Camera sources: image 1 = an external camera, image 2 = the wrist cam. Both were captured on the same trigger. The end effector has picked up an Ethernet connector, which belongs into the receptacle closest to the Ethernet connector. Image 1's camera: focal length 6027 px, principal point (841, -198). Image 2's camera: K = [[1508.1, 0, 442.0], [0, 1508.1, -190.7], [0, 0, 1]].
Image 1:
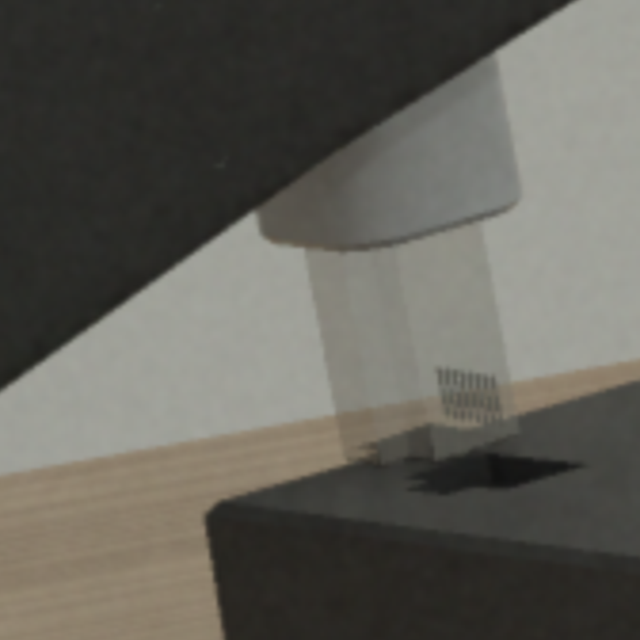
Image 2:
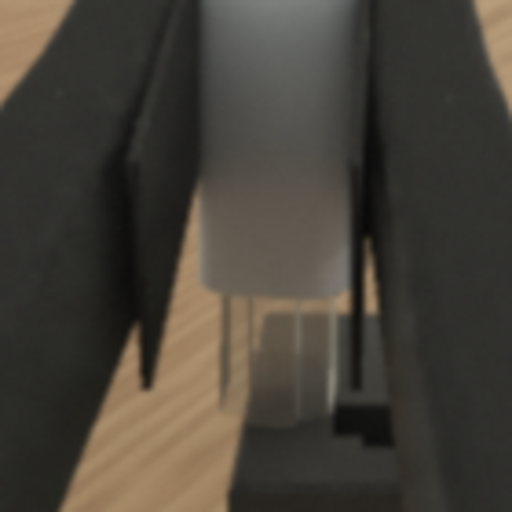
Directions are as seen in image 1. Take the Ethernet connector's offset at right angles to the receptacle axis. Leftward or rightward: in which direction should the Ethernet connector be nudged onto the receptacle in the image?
Rightward
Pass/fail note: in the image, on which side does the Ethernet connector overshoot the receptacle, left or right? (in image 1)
Left
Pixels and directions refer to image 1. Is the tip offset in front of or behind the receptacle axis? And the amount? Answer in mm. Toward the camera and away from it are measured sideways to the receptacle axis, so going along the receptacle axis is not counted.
Behind, 11.6 mm
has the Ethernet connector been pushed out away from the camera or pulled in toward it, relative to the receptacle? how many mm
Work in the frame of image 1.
pushed out away from the camera, 11.6 mm
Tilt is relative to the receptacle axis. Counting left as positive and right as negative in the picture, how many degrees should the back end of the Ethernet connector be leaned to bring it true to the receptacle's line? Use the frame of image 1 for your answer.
-2°
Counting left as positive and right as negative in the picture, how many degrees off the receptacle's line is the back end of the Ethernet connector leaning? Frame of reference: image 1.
2°
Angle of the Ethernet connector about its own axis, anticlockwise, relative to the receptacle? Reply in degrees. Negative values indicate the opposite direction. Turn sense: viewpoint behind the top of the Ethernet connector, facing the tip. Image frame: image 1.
-3
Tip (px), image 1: (434, 442)
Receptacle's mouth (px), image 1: (495, 471)
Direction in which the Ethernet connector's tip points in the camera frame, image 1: [0.17, 0.98, 0.12]
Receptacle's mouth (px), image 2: (387, 419)
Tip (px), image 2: (278, 401)
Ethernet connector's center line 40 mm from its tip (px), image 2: (283, 42)
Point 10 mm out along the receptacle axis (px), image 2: (388, 329)
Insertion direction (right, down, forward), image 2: [-0.02, 0.99, 0.11]
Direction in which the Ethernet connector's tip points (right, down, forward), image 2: [-0.03, 0.99, 0.14]
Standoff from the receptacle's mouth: 0.4 mm
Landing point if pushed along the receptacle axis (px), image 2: (278, 404)
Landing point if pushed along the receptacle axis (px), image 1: (434, 448)
